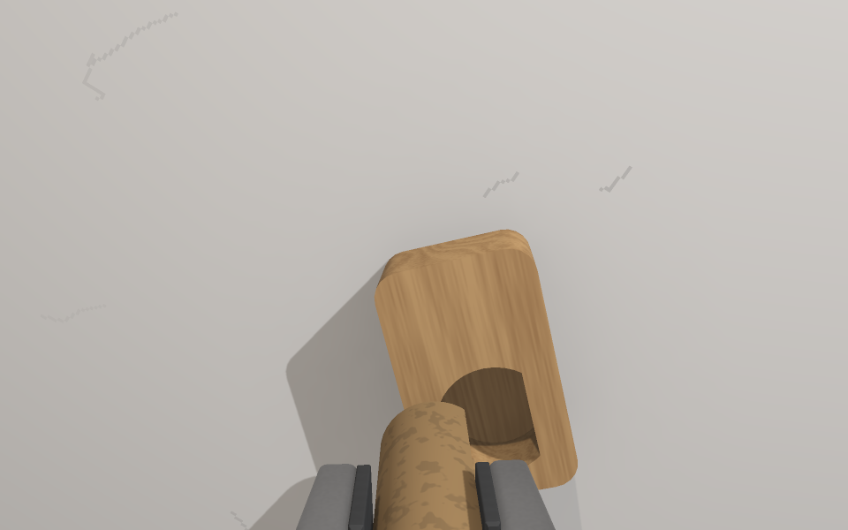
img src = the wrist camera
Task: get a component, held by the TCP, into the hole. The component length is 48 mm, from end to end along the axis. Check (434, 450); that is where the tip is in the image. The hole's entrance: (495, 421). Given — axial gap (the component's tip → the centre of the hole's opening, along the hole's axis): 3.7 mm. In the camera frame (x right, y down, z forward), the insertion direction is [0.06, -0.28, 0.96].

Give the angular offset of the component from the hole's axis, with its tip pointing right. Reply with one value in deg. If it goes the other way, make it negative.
-4
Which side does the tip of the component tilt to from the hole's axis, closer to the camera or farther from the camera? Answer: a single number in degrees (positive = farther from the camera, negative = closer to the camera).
1
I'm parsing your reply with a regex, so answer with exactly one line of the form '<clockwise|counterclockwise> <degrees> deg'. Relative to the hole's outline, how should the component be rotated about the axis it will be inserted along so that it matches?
counterclockwise 13 deg
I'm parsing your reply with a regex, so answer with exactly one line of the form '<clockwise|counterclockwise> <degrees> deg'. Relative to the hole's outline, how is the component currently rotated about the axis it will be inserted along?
clockwise 13 deg
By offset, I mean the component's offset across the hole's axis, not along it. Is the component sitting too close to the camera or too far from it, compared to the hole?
Too far
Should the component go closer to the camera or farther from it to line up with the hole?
Closer
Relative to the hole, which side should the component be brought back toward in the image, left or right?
Right
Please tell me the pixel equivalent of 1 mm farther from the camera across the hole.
4.3
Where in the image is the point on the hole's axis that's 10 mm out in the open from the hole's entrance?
(497, 446)
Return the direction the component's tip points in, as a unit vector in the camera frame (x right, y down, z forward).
[-0.01, -0.25, 0.97]
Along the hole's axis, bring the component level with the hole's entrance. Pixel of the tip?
(434, 441)
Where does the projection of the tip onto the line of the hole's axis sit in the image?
(496, 430)
